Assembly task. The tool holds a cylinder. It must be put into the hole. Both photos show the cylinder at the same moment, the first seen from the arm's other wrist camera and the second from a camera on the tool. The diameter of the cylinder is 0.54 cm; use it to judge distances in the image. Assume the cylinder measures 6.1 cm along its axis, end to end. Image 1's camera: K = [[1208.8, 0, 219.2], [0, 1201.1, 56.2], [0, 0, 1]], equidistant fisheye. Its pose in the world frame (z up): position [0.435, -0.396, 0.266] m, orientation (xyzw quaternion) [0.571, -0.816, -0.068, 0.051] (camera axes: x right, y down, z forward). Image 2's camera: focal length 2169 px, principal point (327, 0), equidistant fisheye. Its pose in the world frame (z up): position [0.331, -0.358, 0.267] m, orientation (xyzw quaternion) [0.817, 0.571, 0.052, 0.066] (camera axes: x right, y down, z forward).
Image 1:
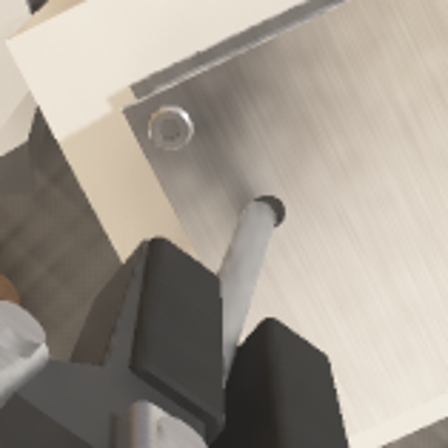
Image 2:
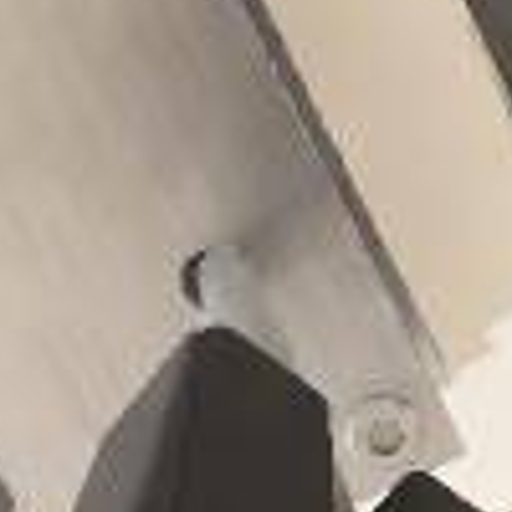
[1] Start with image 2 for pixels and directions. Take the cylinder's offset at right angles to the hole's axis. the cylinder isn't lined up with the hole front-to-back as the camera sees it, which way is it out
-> forward, toward the camera
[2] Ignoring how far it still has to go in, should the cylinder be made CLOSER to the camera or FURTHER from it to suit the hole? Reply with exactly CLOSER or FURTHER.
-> FURTHER
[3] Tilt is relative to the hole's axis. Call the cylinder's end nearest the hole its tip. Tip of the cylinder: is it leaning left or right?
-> Left.
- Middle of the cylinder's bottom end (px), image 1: (258, 217)
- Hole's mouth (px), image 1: (267, 212)
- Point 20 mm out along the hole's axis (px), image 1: (273, 255)
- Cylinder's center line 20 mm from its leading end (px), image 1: (243, 259)
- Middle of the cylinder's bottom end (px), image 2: (228, 274)
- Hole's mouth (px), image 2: (212, 280)
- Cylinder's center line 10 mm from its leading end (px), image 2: (241, 311)
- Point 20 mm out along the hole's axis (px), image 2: (201, 356)
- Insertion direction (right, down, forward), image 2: [-0.01, -0.17, 0.99]
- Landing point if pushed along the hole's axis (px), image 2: (228, 273)
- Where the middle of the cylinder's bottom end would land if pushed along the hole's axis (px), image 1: (258, 216)
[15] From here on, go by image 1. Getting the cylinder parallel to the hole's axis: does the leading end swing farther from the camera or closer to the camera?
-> Closer
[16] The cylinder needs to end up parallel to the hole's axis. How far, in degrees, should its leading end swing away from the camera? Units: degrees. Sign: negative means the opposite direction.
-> -1.5
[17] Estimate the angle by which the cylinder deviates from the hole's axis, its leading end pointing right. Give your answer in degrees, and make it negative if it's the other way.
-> +7.7
